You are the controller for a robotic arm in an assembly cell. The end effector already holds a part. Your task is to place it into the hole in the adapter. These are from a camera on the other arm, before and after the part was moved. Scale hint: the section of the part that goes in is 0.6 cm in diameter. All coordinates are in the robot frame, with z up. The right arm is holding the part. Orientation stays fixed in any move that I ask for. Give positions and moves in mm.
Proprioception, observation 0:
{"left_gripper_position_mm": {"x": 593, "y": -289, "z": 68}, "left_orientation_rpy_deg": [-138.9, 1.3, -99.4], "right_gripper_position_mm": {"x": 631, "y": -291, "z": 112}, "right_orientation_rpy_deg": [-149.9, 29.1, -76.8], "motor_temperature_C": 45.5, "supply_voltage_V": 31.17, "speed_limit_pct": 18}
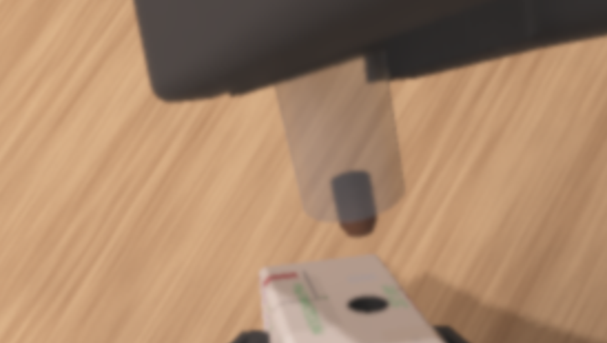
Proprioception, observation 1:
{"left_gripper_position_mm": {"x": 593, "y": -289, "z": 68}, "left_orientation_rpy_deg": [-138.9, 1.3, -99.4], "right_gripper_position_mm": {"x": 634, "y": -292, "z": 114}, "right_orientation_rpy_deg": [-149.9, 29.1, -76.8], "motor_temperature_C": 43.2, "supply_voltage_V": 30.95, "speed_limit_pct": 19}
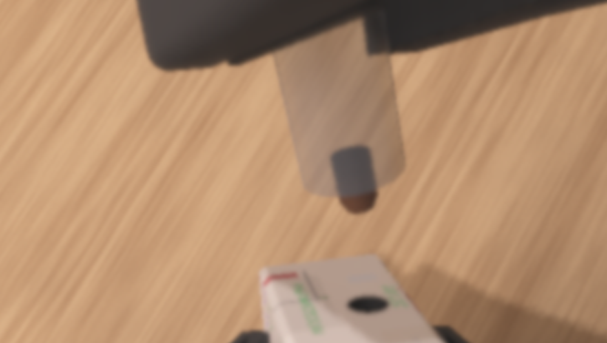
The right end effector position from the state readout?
{"x": 634, "y": -292, "z": 114}
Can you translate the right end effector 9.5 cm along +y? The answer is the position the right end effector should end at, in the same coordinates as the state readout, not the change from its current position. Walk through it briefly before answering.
Now at {"x": 634, "y": -292, "z": 114}
Move by {"x": 0, "y": 95, "z": 0}
x: 634 + 0 = 634
y: -292 + 95 = -197
z: 114 + 0 = 114
=> {"x": 634, "y": -197, "z": 114}
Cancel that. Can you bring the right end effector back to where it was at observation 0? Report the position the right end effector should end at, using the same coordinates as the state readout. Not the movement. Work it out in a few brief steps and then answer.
Now at {"x": 634, "y": -292, "z": 114}
Move by {"x": -3, "y": 1, "z": -2}
x: 634 - 3 = 631
y: -292 + 1 = -291
z: 114 - 2 = 112
=> {"x": 631, "y": -291, "z": 112}
